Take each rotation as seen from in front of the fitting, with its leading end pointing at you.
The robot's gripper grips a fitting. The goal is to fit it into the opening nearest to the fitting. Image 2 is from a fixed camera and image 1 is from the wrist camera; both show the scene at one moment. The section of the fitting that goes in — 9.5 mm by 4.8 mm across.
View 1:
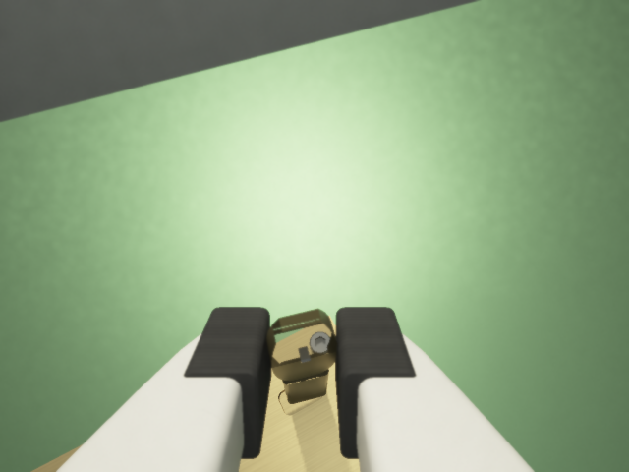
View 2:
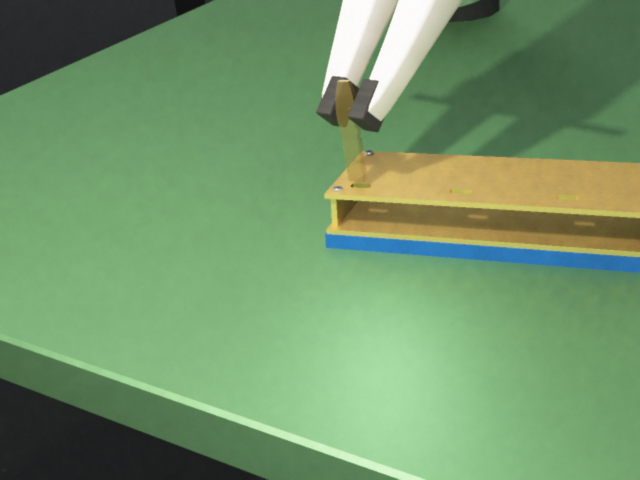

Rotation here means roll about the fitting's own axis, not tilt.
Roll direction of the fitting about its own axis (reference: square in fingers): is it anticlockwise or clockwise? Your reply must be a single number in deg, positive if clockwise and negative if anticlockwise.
14.1
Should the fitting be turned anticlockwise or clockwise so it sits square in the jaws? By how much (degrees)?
14.1° anticlockwise
